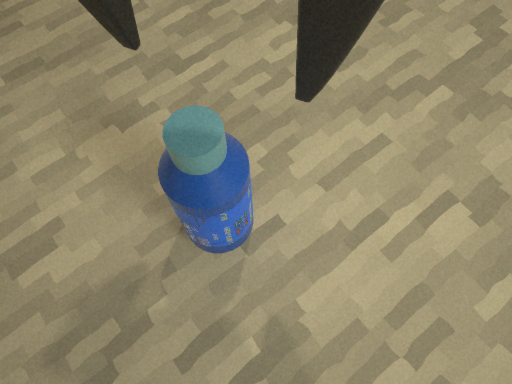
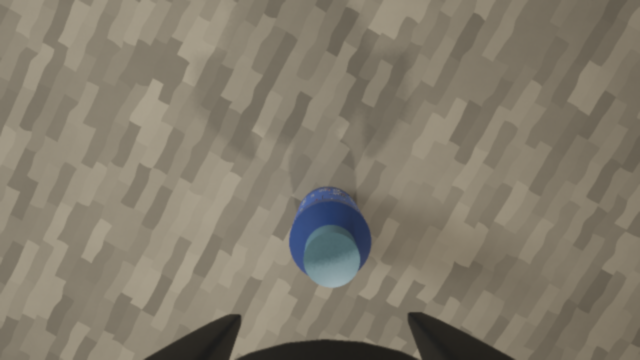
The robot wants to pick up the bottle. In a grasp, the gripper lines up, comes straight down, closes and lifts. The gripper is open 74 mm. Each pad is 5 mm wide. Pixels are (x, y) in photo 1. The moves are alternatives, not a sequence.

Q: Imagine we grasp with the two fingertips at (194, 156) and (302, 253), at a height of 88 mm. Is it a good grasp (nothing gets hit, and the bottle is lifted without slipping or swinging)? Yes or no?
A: No

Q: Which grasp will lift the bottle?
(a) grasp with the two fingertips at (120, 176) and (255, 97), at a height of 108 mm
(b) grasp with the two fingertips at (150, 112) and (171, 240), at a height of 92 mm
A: (a)

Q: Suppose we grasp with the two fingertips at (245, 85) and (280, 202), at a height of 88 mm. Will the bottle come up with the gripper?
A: No.
